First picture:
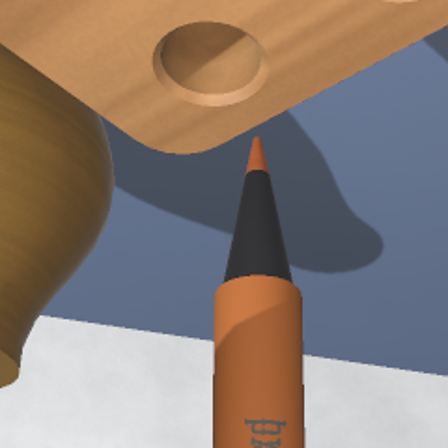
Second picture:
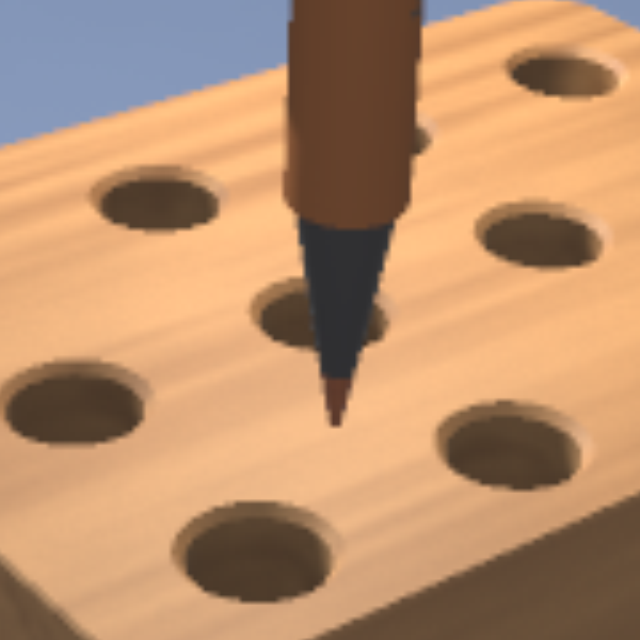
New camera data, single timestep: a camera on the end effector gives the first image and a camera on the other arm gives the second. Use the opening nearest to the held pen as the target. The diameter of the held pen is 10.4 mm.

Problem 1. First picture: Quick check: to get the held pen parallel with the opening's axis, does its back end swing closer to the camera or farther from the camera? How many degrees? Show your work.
Leading end at (257, 139)
30 mm back along its center line: (258, 356)
If it were straight, that would be at (254, 354)
The difference has a component of 2.5 px farther from the camera
At about 3.87 px/mm, that's 2.5 / 3.87 = 0.6 mm
Its back end leans asin(0.6 / 30) = 1° that way, so its leading end points closer to the camera
Answer: closer, 1 deg
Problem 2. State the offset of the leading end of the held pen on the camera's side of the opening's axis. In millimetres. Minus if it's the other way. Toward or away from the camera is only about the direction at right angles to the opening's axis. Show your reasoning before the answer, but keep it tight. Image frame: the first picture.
The first picture: leading end at (257, 139), opening at (210, 66)
The second picture: leading end at (335, 423), opening at (259, 550)
Let g be the gap along the axis, d the offset away from the first picture's camera, and s the offset to the right in the first picture
s ≈ 6.3 mm
In the first picture it looks 8.2 mm out along the axis: 0.74 g + 0.67 d - 0.02 s = 8.2
In the second picture it looks 11.0 mm out along the axis: 0.81 g - 0.58 d - 0.05 s = 11.0
Solving: g = 12.8 mm, d = -1.7 mm
Answer: +1.7
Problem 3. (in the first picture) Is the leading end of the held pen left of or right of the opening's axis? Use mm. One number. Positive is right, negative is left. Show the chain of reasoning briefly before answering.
Leading end at (257, 139), opening at (210, 66)
Gap along the axis ≈ 12.7 mm
Pushed straight in, it lands at (258, 59)
Its miss has a component of 47.8 px right
Scale that way ≈ 7.63 px/mm
Offset = 47.8 / 7.63 = 6.3 mm
Answer: +6.3
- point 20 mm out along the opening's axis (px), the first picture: (205, 193)
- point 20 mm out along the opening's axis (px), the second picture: (261, 357)
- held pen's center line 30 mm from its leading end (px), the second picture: (351, 112)
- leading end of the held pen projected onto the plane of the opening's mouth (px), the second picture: (331, 544)
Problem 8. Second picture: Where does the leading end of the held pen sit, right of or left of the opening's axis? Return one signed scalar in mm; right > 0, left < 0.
+6.4
